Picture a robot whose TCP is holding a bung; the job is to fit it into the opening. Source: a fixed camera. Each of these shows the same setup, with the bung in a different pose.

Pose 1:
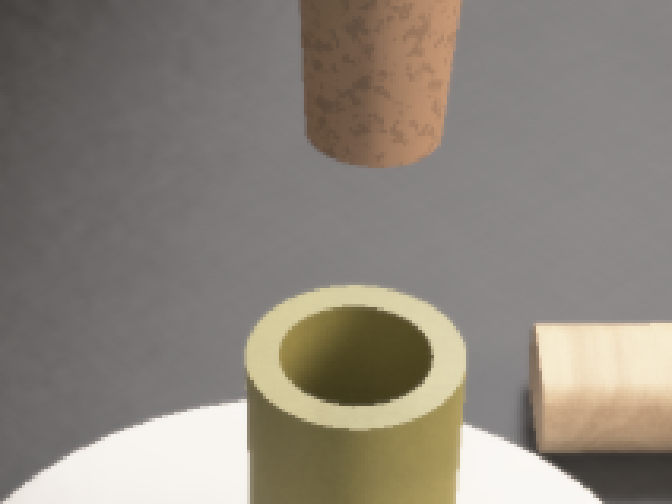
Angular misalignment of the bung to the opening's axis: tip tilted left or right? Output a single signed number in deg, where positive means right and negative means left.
-1
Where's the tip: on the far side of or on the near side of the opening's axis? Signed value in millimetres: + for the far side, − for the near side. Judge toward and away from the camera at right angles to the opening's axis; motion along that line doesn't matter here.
4.5
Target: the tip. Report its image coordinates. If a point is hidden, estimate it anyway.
(373, 131)
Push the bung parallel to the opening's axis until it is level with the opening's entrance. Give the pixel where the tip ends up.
(368, 333)
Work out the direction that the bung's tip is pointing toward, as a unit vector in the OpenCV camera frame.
[-0.04, 0.71, 0.70]

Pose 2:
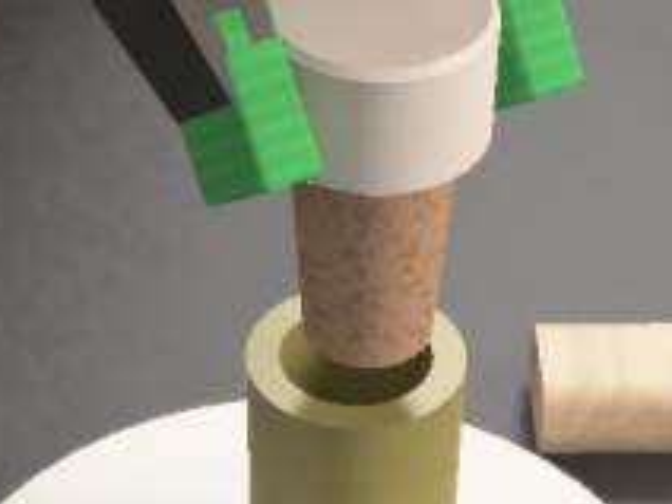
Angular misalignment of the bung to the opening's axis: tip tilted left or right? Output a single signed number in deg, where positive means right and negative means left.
0
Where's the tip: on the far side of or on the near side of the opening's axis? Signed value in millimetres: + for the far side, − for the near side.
-4.5
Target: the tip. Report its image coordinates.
(367, 324)
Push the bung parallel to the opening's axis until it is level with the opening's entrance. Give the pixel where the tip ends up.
(366, 378)
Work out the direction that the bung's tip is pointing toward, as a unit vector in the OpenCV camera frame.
[-0.03, 0.64, 0.76]

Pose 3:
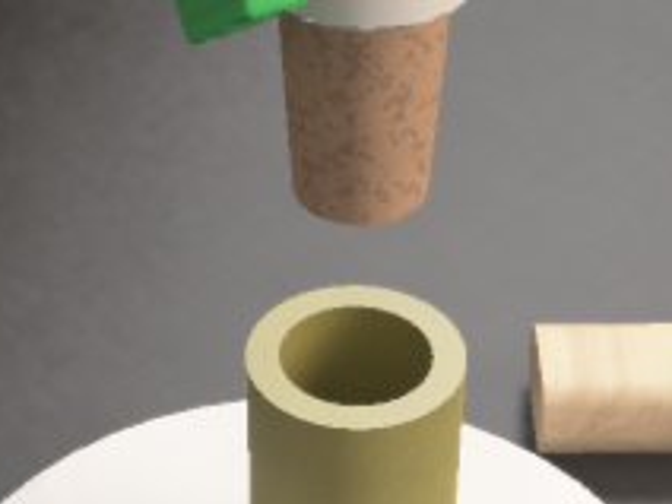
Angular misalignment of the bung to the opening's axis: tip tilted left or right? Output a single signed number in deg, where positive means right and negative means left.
0
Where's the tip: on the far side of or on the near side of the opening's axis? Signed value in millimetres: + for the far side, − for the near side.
0.0
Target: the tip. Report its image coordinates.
(359, 184)
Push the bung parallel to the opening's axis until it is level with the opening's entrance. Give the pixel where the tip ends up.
(356, 355)
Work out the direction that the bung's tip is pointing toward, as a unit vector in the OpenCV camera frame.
[-0.02, 0.65, 0.76]

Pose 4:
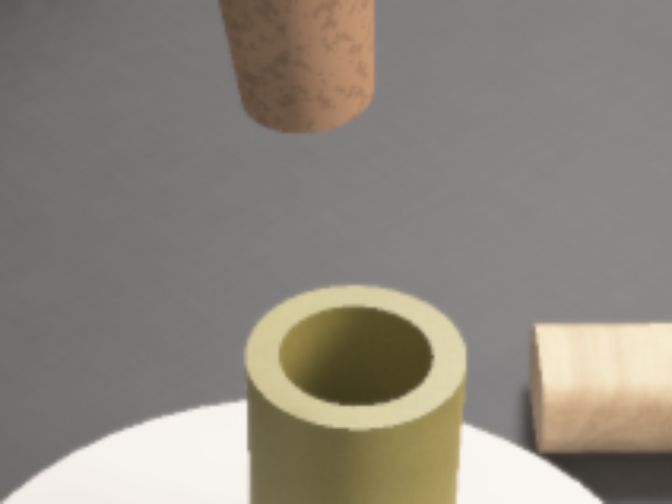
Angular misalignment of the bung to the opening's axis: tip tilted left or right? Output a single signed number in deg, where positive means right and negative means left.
6
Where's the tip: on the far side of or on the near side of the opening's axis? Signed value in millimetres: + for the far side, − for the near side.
12.2
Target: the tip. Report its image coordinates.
(307, 91)
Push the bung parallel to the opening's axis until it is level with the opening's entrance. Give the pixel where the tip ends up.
(307, 294)
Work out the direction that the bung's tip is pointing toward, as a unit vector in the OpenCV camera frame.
[0.08, 0.61, 0.79]

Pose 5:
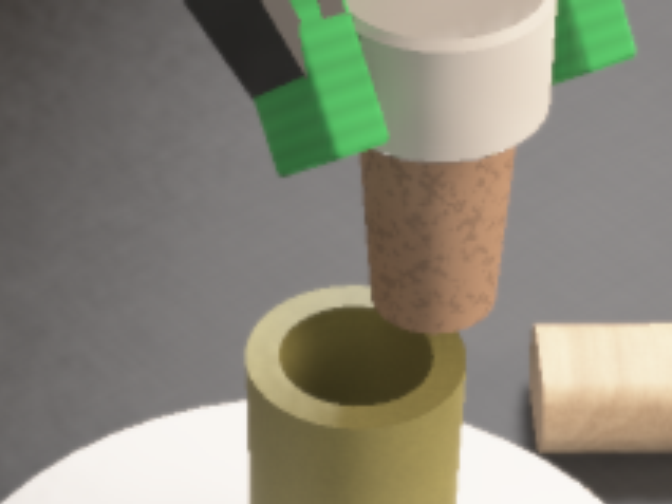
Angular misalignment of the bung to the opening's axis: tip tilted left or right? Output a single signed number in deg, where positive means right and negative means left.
1
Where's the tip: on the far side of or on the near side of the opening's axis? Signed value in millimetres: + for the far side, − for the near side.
9.3
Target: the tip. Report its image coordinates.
(433, 294)
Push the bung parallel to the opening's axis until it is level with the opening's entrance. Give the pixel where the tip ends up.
(432, 312)
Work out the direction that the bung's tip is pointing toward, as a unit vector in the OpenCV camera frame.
[0.00, 0.66, 0.75]
